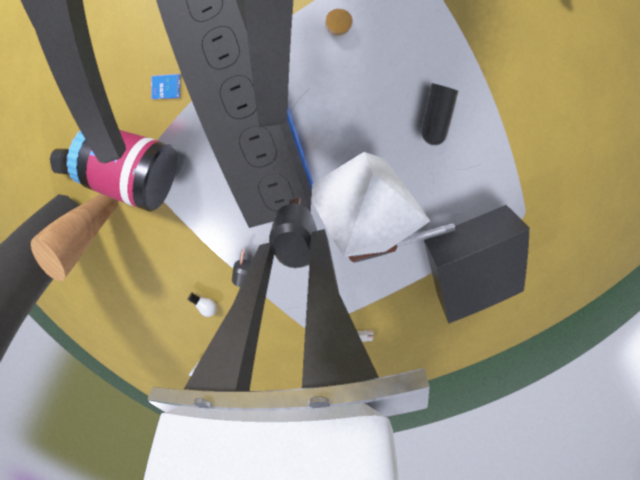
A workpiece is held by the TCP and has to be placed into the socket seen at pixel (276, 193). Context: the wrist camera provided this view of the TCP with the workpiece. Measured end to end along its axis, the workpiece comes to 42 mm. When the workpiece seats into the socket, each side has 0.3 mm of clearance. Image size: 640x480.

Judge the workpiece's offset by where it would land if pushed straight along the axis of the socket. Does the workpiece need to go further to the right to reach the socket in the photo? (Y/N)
N
